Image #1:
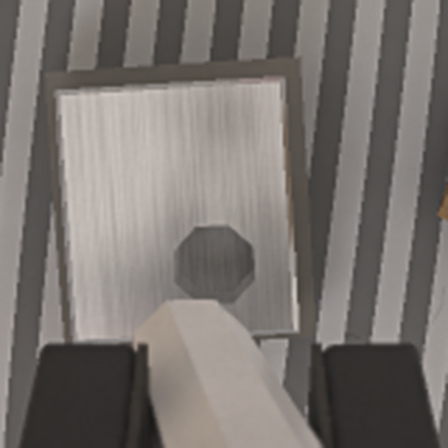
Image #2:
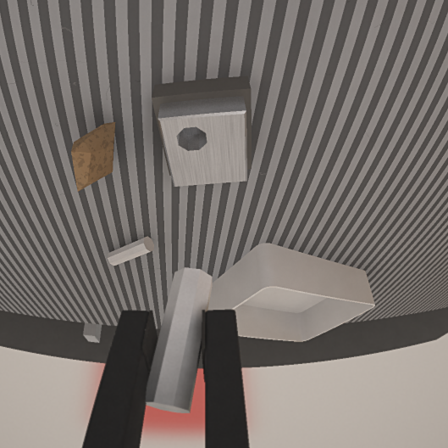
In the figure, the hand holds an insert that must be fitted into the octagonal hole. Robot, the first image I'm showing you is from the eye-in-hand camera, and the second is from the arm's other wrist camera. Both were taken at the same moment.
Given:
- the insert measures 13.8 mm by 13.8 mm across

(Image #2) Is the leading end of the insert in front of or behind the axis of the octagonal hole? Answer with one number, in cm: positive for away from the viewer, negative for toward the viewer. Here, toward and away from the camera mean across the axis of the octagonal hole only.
0.10

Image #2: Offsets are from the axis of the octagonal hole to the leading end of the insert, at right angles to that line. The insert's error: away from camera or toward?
Away from the camera.

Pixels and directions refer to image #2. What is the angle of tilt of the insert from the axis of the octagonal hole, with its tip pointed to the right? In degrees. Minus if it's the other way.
10

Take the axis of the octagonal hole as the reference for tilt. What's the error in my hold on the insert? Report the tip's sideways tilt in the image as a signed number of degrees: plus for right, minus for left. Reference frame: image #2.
10°

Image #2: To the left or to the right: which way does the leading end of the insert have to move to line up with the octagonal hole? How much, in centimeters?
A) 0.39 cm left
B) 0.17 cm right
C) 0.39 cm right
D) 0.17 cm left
D

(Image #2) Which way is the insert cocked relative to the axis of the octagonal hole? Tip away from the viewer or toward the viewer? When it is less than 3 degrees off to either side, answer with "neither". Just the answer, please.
Away

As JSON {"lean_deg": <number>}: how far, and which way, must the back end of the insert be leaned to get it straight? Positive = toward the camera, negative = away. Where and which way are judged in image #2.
{"lean_deg": -4}
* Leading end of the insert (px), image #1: [190, 354]
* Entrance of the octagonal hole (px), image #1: [214, 265]
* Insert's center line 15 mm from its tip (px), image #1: [208, 395]
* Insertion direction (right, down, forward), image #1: [0.00, -0.01, 1.00]
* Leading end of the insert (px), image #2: [193, 278]
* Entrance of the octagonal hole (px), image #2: [191, 139]
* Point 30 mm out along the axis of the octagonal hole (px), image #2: [190, 178]
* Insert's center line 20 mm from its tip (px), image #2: [183, 327]
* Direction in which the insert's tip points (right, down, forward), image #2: [0.14, -0.68, 0.72]
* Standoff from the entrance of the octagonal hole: 8.14 cm
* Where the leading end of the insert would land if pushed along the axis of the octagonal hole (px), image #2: [195, 140]
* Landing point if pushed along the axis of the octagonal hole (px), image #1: [206, 259]
